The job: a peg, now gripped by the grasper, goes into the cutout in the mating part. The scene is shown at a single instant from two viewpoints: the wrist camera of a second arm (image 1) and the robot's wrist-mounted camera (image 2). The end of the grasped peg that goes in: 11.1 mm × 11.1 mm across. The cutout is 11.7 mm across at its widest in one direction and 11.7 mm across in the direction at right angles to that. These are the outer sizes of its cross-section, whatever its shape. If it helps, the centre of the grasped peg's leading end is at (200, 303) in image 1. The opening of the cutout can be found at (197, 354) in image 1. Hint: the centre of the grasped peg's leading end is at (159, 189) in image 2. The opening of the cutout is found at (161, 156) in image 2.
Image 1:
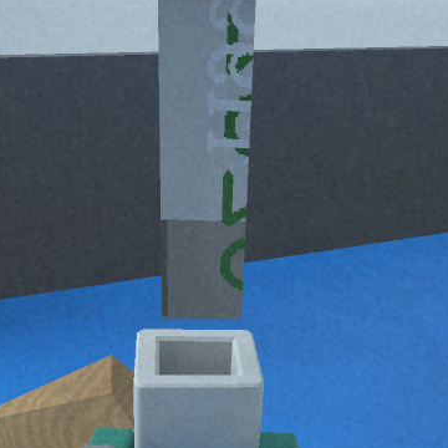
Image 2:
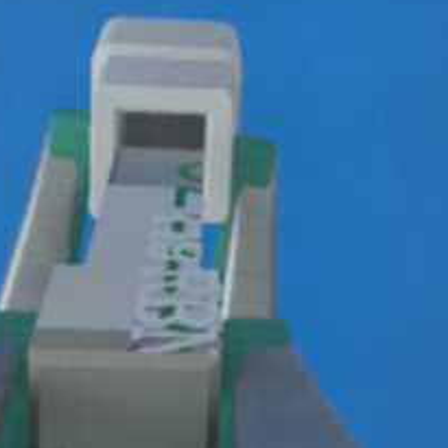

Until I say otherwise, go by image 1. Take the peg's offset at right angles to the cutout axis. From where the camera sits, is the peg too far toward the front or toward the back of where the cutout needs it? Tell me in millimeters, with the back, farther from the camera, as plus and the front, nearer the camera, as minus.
-2 mm

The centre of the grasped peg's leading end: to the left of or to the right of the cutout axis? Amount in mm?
0 mm

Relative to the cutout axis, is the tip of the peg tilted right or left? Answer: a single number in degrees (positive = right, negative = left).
1

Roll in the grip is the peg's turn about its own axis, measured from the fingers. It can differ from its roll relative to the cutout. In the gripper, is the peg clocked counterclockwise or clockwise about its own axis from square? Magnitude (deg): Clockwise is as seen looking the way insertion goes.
0 deg

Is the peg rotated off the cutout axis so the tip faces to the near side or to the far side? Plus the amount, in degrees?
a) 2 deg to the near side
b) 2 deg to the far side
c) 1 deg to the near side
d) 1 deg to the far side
b
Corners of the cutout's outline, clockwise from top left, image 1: (159, 337), (232, 338), (239, 373), (159, 373)
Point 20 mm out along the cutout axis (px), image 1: (201, 231)
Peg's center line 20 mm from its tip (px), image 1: (202, 169)
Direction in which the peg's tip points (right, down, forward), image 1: [-0.09, 0.88, 0.48]
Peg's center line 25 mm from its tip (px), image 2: (148, 265)
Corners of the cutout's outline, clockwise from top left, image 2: (118, 111), (207, 115), (204, 199), (116, 196)
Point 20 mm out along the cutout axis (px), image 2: (157, 202)
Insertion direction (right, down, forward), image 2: [-0.11, -0.30, 0.95]
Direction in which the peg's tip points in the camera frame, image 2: [-0.09, -0.33, 0.94]
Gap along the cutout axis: 9 mm
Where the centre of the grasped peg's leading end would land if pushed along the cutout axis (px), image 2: (161, 168)
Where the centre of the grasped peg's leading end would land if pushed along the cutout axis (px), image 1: (198, 359)
